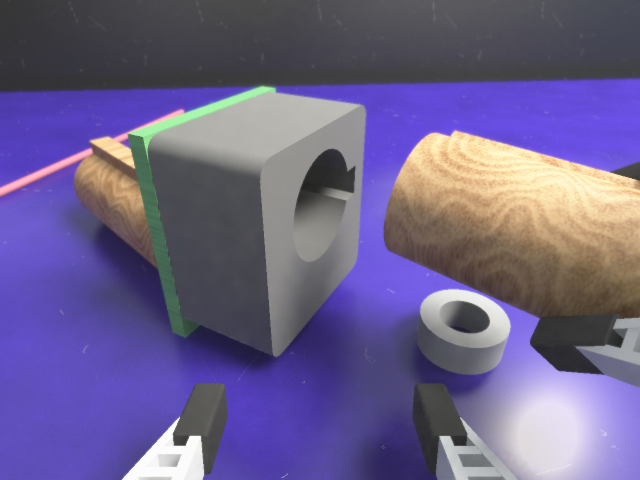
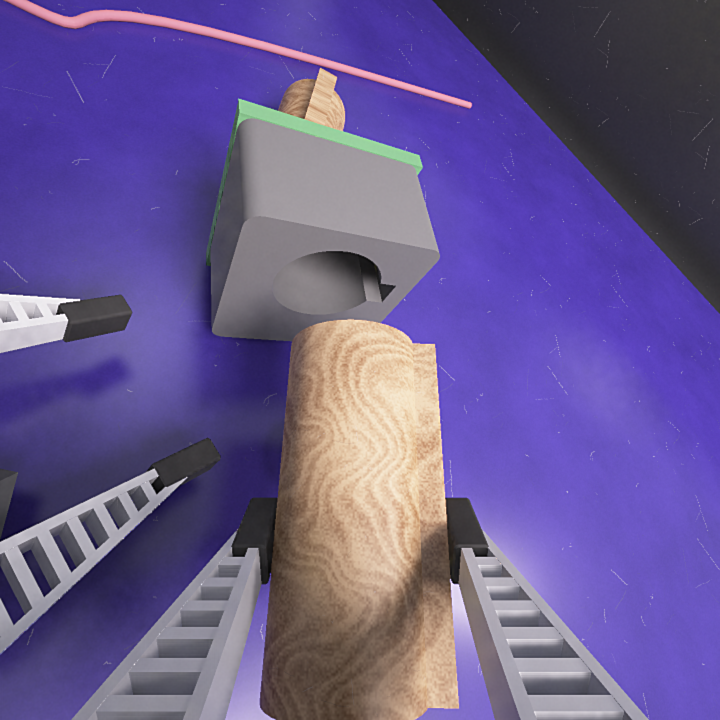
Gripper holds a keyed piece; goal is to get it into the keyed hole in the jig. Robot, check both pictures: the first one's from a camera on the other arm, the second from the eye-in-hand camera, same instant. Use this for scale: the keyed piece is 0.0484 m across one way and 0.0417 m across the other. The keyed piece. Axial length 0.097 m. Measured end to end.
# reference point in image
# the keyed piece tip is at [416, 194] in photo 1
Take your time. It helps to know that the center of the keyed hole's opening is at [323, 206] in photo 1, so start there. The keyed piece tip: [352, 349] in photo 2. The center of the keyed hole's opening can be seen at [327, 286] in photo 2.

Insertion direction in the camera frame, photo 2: [-0.15, -0.90, 0.40]
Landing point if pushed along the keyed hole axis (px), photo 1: [322, 174]
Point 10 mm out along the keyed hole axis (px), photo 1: [346, 212]
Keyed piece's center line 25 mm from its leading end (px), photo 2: [350, 420]
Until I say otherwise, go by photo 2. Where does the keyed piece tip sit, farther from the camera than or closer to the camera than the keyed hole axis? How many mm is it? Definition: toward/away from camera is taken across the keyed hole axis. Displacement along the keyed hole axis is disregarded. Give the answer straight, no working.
12.4 mm closer
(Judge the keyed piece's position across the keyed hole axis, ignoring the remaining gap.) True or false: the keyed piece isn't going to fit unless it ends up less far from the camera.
False
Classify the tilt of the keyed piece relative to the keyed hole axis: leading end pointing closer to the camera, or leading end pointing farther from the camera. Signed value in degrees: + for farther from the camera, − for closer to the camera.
1
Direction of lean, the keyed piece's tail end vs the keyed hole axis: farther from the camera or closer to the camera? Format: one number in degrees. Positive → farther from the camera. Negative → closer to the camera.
-1
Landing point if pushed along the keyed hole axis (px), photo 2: [338, 265]
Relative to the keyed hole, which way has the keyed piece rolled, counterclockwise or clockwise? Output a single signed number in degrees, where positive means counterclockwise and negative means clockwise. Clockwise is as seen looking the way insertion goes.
25
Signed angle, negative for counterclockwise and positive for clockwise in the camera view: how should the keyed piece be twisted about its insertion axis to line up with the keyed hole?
25°
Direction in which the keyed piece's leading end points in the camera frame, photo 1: [-0.79, -0.37, 0.48]
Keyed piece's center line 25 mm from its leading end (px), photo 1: [489, 221]
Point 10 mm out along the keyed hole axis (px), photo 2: [330, 307]
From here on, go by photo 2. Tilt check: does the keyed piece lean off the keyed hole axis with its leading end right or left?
Right
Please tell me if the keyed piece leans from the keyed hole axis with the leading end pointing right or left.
Right
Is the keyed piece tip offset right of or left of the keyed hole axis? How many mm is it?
5.5 mm right
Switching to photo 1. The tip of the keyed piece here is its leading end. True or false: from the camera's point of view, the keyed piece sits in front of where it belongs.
True
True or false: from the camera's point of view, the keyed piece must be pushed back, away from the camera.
True
